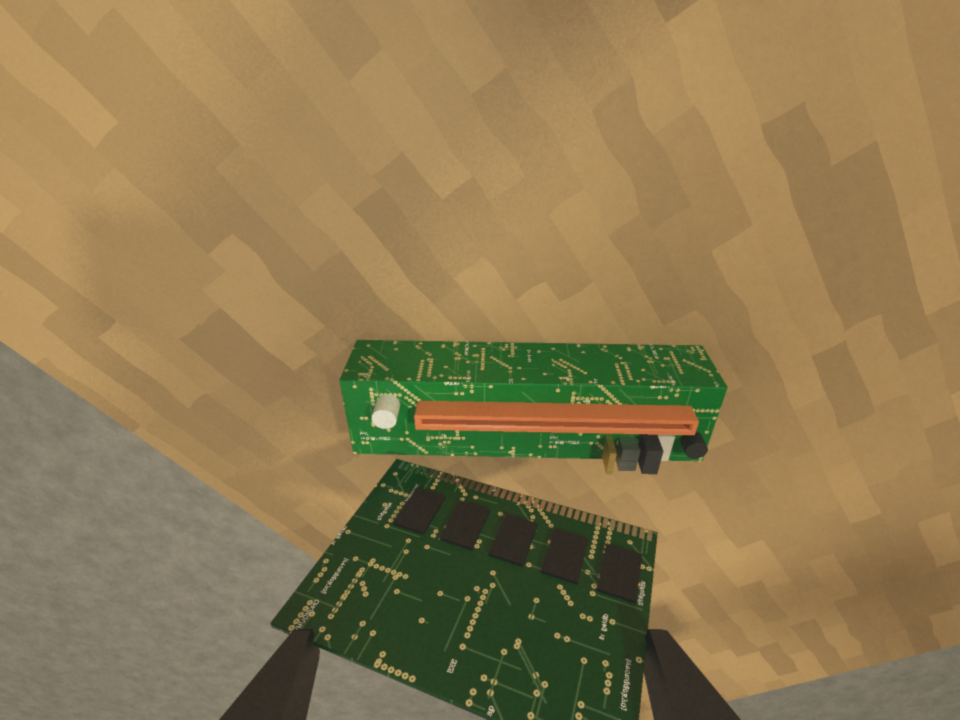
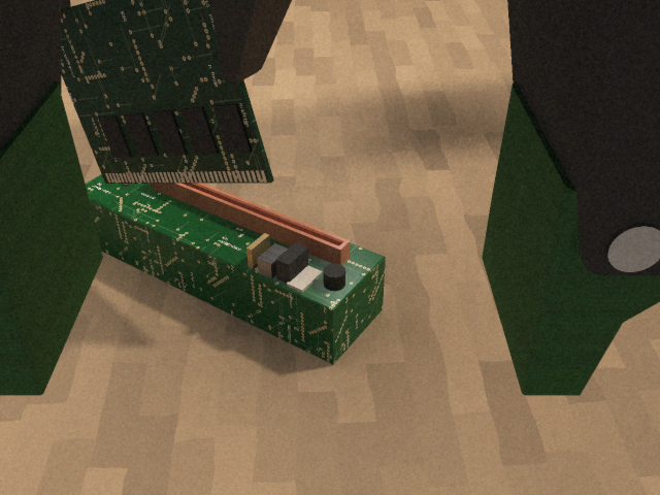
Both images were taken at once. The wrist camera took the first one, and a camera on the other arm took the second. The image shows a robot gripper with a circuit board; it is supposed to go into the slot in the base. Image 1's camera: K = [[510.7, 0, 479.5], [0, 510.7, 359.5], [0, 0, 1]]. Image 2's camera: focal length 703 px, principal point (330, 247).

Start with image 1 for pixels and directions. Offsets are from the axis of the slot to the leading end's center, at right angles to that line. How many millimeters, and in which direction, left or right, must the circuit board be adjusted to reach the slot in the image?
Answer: 13 mm, right
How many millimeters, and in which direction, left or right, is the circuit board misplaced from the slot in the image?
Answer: 13 mm, left
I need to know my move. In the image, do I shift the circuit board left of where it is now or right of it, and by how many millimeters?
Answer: Right of it, 13 mm
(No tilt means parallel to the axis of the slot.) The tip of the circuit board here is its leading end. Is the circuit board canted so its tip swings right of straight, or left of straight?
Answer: Right
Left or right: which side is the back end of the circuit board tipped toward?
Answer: Left
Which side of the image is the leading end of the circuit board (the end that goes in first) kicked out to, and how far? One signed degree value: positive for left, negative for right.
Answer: -18°
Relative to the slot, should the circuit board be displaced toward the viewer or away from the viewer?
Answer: Toward the viewer
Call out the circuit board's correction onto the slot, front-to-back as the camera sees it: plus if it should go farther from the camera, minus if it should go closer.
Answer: -14 mm
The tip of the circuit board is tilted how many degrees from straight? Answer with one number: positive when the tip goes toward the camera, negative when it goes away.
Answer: -6°
